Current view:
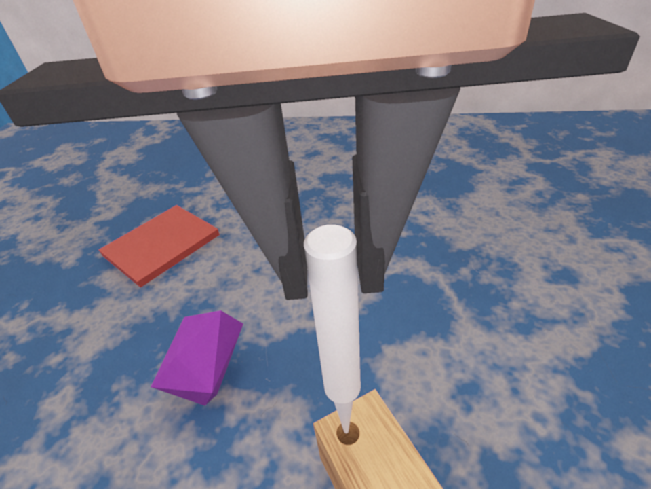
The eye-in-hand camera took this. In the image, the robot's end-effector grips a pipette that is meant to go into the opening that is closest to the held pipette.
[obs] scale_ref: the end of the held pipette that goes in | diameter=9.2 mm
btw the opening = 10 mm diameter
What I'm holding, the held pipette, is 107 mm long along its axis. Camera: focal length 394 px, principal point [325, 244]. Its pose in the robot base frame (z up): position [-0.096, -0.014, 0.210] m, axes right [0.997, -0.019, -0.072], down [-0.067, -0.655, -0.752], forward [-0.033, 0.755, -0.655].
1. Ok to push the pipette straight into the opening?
No. Shift the pipette 0.7 mm right. Then guide it straight in.
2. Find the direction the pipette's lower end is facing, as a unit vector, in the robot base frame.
[0.00, 0.00, -1.00]
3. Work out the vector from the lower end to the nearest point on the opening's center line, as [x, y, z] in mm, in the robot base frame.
[0.7, -0.4, 0.0]
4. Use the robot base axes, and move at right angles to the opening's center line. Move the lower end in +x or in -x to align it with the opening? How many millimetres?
0.7 mm +x
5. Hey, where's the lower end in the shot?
[346, 430]
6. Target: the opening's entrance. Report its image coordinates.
[348, 433]
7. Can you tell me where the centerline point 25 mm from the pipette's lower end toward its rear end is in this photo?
[343, 402]
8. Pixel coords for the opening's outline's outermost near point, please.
[349, 445]
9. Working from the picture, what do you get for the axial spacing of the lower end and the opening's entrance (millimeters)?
1.2
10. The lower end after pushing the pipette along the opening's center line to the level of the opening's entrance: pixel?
[346, 432]
